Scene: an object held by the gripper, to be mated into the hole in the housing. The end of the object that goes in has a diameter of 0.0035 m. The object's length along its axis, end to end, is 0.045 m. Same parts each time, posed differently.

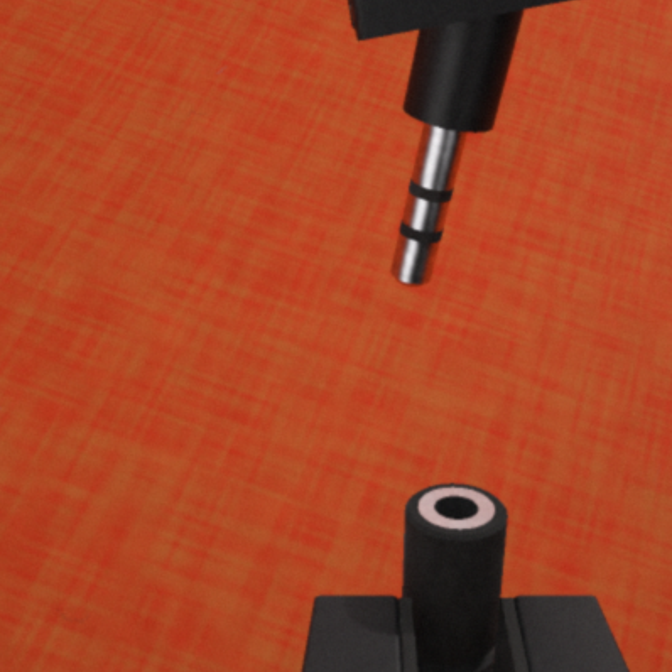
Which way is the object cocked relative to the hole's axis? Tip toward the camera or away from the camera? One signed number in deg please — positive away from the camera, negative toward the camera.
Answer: 4

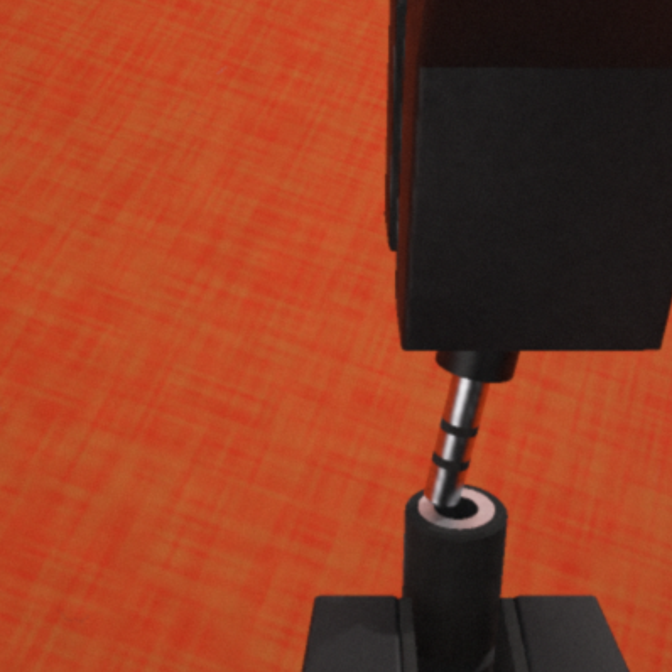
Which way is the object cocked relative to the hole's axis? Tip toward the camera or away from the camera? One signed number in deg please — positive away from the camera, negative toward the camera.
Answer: -4

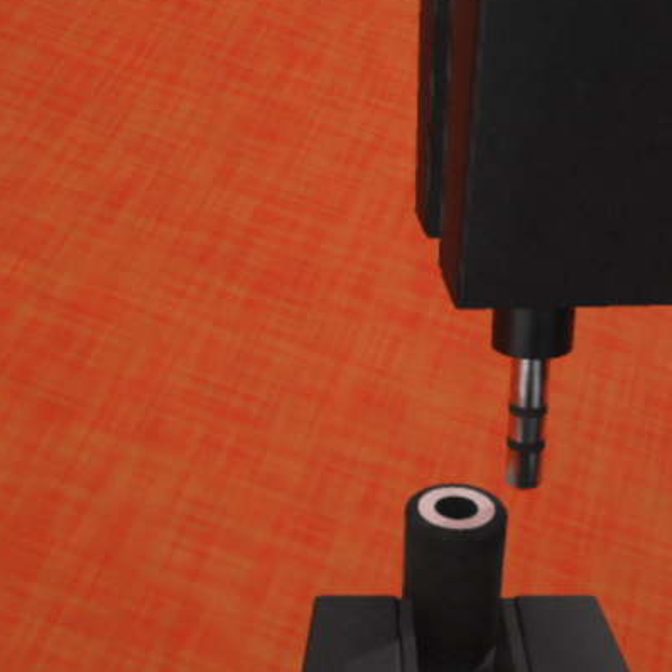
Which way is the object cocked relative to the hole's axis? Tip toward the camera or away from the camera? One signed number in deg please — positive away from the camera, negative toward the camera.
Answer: -3
